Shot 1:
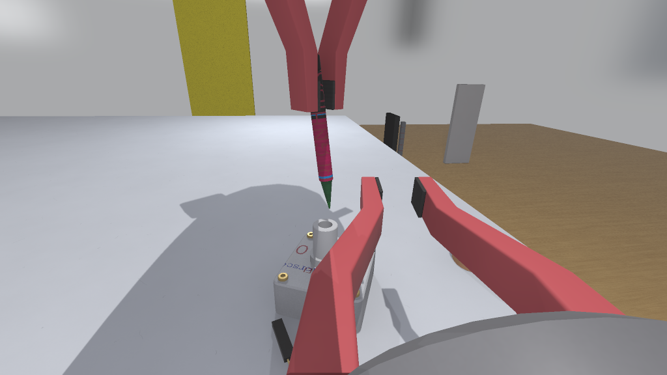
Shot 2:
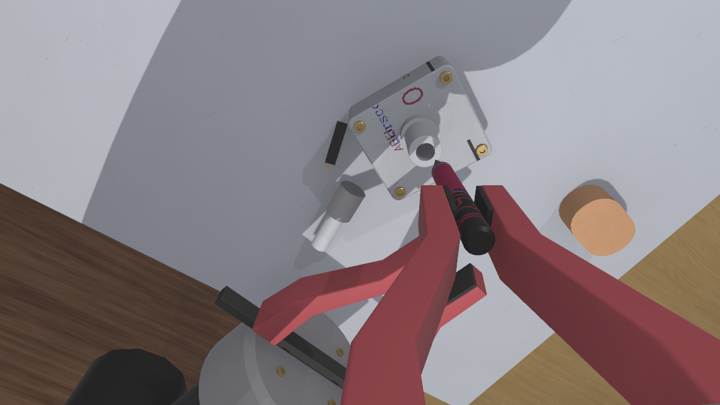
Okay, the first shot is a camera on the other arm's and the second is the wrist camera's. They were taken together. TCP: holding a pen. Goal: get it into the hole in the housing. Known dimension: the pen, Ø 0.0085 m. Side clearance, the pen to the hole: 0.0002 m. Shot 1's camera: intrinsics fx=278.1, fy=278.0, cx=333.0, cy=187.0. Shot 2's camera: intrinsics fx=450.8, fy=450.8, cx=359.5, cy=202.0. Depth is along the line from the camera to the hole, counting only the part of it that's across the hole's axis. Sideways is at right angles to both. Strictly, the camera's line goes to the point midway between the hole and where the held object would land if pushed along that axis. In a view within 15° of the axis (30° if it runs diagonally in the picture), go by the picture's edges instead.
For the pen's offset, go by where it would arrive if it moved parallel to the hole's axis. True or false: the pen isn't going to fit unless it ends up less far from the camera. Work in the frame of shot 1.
True
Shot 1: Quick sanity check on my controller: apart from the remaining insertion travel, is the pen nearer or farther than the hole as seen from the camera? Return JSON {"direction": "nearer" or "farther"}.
{"direction": "farther"}
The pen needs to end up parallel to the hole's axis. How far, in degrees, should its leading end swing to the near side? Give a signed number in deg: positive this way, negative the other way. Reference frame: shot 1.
-5
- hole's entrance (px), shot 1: (325, 224)
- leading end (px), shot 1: (329, 208)
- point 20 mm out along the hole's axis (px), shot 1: (325, 195)
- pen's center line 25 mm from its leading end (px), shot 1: (324, 169)
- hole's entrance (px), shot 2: (425, 152)
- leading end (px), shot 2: (435, 160)
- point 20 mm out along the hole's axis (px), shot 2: (431, 169)
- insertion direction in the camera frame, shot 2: [0.00, -0.47, 0.88]
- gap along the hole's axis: 10.1 mm
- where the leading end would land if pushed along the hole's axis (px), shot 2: (432, 152)
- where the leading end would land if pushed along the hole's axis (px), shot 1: (329, 222)
